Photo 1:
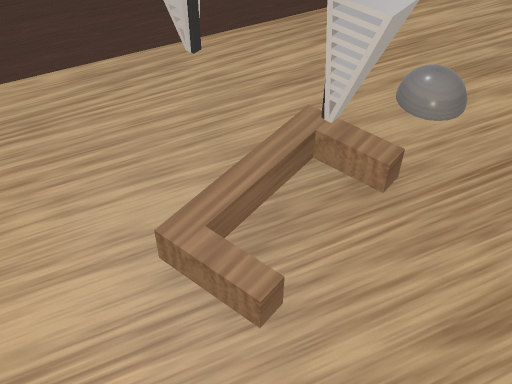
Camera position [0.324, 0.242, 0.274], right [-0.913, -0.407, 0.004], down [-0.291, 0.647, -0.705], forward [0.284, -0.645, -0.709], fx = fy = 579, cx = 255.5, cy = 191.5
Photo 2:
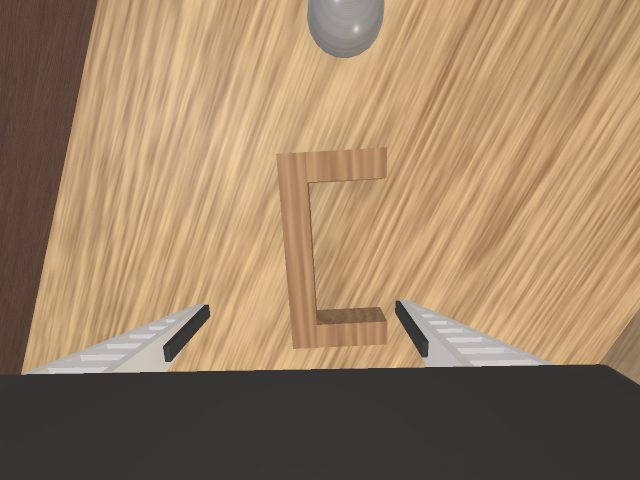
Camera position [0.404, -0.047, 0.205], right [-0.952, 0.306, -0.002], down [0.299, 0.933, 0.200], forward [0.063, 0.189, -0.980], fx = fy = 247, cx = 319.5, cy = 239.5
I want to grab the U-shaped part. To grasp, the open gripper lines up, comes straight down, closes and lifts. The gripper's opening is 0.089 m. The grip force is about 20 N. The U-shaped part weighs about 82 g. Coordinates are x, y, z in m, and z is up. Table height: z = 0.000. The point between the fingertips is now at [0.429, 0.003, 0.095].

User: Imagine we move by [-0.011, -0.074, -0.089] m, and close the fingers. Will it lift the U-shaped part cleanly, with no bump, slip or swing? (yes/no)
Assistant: no

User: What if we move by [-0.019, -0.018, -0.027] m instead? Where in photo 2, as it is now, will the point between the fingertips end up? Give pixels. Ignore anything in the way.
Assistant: [327, 249]

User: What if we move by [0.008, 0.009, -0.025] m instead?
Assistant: [297, 305]
